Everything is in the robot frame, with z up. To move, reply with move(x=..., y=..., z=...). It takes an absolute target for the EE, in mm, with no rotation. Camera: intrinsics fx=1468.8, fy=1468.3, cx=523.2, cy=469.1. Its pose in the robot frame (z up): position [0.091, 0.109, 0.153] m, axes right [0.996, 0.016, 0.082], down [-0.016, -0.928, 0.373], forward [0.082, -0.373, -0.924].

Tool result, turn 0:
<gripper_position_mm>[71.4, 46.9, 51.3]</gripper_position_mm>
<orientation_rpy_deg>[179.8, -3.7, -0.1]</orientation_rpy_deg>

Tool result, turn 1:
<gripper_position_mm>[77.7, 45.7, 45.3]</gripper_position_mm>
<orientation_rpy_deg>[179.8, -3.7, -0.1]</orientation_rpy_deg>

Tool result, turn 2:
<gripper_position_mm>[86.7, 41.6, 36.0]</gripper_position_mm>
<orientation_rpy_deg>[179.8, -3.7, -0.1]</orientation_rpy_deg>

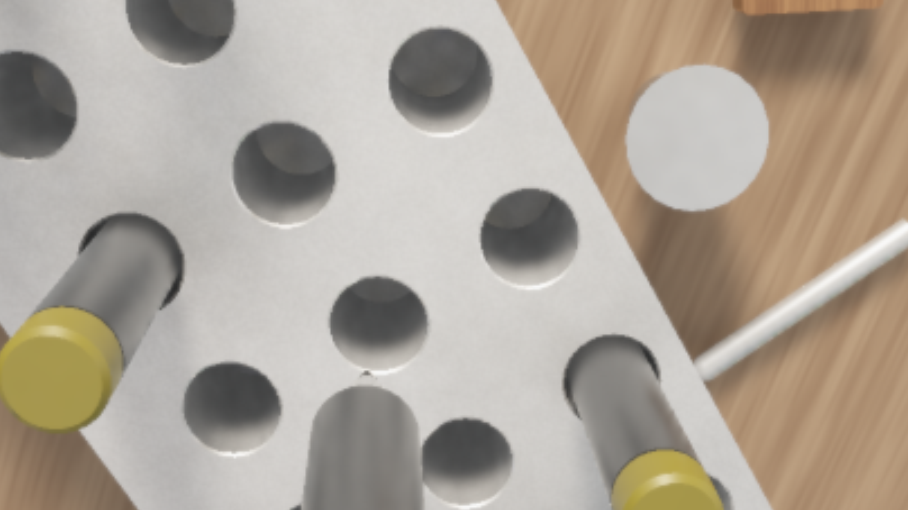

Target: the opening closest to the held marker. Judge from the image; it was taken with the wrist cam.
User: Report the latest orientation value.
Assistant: [179.8, -3.7, -0.1]

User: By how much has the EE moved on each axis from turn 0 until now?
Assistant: [15.3, -5.3, -15.3]

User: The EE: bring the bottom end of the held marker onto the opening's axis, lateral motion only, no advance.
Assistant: move(x=88.1, y=40.1, z=36.0)
